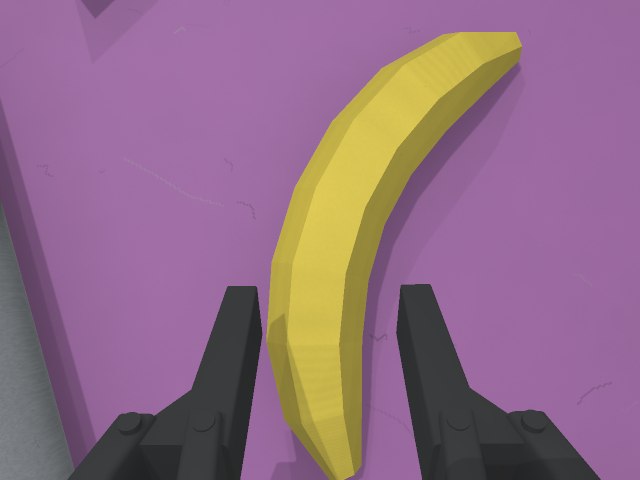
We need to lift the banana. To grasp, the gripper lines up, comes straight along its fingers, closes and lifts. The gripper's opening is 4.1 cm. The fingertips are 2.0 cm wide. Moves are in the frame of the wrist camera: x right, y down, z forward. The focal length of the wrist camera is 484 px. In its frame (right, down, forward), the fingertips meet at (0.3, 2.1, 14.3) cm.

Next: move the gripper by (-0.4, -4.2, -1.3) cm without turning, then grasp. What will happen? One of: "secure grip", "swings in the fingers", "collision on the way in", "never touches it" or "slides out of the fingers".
never touches it
